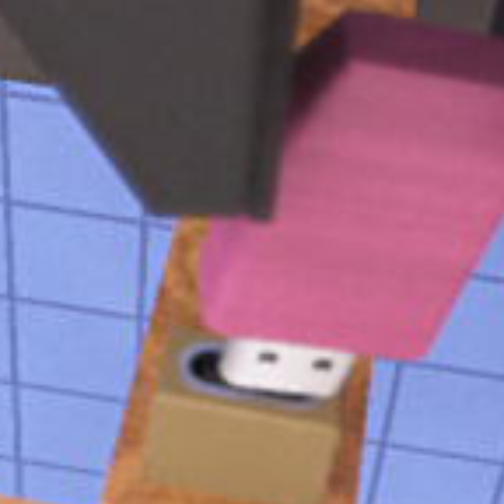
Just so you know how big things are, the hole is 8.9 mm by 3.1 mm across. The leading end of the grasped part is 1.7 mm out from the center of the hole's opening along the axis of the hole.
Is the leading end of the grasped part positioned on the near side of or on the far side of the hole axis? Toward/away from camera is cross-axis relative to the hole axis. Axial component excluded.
near side
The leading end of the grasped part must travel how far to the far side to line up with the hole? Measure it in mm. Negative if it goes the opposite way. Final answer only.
+1
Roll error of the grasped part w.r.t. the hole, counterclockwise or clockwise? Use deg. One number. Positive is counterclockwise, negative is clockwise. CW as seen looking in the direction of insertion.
+13
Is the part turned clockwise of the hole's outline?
No.
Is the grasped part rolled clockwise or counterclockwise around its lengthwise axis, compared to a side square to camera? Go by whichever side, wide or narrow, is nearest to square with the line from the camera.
counterclockwise
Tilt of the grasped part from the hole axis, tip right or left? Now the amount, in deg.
left, 9°
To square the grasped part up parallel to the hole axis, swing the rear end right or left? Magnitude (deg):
left, 9°
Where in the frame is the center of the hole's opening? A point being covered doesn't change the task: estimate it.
(253, 375)
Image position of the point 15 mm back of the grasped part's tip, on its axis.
(351, 221)
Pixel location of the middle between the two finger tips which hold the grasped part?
(388, 126)
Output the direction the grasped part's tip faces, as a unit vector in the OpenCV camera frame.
[-0.29, 0.70, 0.65]
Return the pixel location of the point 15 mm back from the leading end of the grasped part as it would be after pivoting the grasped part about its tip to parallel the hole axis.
(313, 212)
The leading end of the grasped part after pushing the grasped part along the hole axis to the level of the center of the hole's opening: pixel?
(275, 394)
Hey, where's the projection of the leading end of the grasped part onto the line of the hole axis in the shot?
(257, 358)
